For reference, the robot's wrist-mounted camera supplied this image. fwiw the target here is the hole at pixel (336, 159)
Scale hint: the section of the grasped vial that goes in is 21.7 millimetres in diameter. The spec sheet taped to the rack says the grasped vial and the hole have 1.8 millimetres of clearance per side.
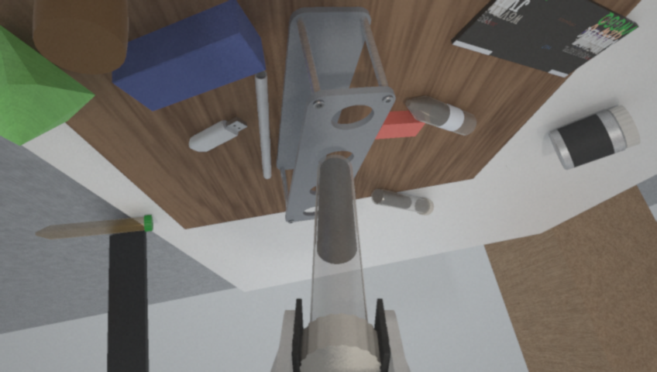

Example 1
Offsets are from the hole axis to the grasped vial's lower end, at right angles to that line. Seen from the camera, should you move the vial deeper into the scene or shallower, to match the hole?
Deeper
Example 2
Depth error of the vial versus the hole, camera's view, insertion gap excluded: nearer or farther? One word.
nearer
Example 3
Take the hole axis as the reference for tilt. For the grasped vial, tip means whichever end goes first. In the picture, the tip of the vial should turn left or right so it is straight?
left
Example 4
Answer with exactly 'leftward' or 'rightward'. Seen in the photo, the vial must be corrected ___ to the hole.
rightward
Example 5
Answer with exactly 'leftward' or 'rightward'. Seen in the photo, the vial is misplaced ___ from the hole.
leftward
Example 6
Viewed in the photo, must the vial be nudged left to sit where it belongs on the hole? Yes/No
No
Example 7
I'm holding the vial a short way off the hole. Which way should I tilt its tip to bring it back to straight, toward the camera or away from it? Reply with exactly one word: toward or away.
toward
